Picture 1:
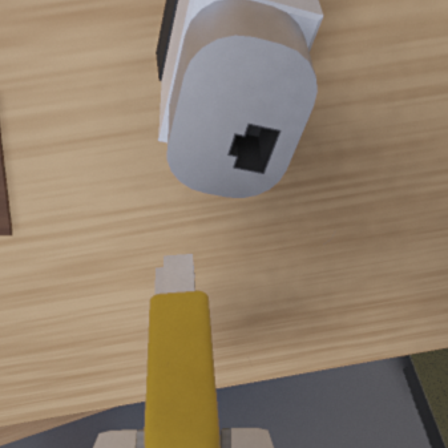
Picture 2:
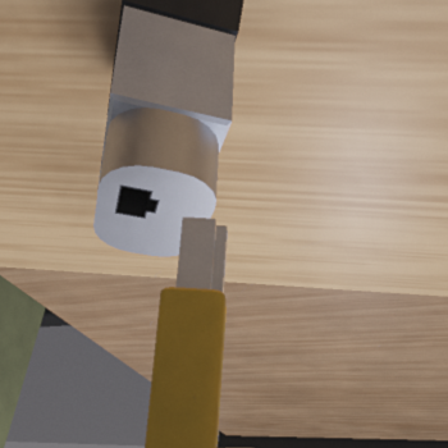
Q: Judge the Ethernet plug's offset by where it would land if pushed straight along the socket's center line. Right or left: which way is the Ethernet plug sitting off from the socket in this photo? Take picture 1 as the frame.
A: left

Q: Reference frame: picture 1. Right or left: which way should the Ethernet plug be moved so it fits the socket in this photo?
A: right

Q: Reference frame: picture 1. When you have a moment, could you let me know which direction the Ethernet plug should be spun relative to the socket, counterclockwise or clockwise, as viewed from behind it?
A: Clockwise

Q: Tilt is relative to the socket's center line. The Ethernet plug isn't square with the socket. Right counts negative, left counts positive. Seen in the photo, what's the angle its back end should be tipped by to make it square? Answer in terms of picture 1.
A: 2°

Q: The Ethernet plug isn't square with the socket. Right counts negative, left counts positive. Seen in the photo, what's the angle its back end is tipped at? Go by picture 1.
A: -2°

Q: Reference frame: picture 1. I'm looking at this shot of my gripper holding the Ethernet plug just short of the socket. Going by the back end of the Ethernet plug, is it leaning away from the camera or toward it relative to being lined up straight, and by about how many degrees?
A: Toward the camera, 9°

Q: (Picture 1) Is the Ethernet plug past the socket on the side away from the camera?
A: Yes

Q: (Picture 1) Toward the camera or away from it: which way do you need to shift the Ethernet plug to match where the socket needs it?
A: Toward
